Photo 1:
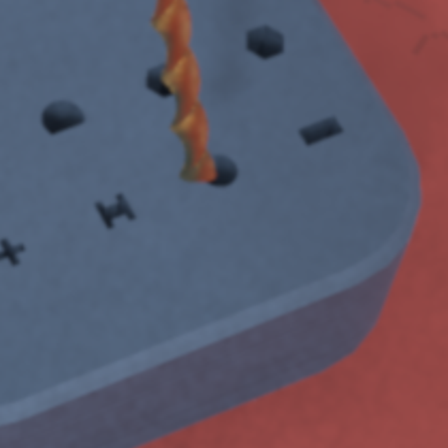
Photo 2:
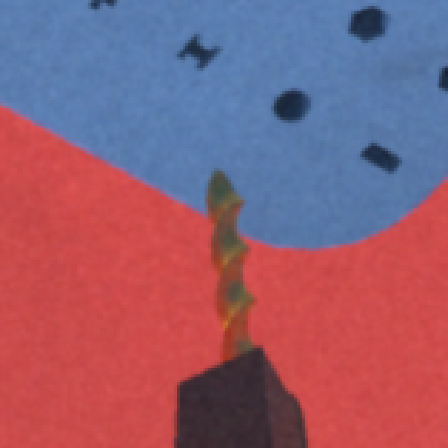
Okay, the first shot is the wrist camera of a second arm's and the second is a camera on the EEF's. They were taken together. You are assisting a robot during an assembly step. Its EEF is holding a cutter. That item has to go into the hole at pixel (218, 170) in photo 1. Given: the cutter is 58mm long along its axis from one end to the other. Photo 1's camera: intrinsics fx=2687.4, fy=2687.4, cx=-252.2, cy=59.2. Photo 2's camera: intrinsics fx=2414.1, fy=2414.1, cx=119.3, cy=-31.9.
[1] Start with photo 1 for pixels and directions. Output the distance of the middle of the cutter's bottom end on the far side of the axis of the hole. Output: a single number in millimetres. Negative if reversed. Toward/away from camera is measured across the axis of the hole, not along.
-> -7.4
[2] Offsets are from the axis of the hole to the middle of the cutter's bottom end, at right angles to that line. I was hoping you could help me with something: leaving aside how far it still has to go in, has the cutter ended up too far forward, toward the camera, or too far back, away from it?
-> forward
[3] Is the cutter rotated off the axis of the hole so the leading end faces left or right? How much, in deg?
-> right, 12°
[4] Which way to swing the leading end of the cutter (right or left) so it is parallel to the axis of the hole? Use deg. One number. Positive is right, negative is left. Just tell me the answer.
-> -12
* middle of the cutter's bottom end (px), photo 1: (197, 175)
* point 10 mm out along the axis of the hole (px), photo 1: (233, 114)
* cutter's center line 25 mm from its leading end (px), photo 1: (169, 18)
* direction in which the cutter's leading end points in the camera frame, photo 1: [0.22, 0.54, 0.81]
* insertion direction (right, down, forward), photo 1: [0.02, 0.53, 0.85]
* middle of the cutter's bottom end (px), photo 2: (223, 185)
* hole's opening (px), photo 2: (292, 106)
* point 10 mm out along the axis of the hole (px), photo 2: (310, 175)
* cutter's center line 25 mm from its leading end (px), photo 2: (240, 339)
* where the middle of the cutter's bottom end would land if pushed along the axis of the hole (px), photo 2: (207, 110)
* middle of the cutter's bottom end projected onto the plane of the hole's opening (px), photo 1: (183, 233)
